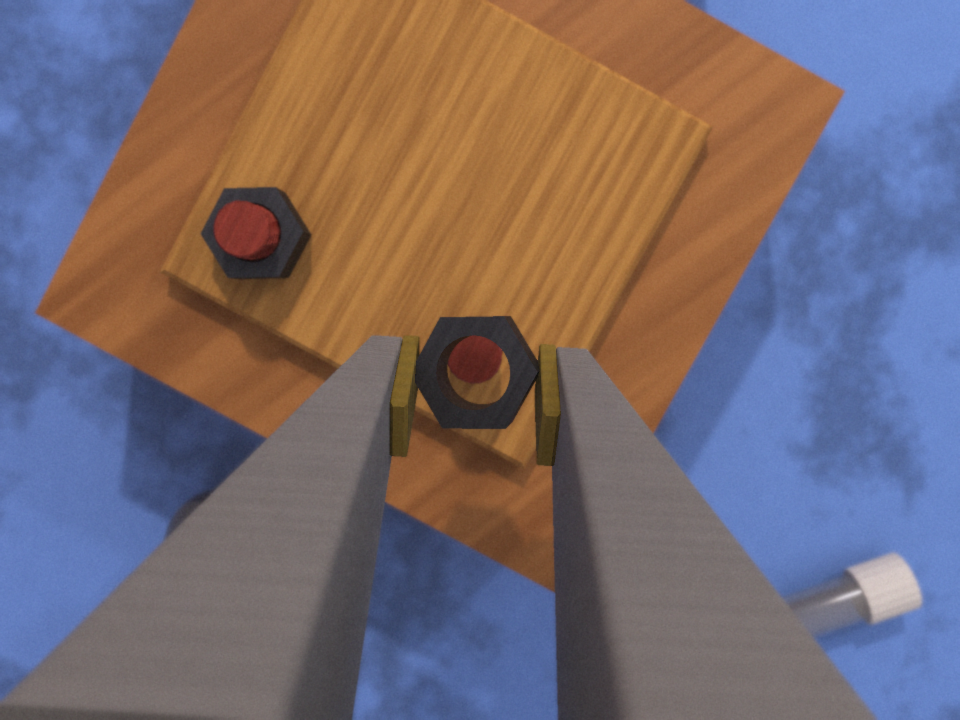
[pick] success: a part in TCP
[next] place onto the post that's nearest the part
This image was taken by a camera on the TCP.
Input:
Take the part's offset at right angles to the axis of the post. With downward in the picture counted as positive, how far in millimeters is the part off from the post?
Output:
+1.0 mm

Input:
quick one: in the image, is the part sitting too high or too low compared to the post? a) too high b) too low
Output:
b

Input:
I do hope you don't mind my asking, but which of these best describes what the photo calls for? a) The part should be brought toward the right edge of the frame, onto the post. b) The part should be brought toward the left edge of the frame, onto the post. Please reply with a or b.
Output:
b

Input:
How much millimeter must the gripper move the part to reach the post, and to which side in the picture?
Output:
1.3 mm to the left

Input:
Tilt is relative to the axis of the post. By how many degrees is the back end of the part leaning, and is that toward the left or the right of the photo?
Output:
9°, toward the left.

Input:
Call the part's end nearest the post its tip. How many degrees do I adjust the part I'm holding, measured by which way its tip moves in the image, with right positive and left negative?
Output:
-9°

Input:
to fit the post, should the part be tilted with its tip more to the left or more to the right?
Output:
left
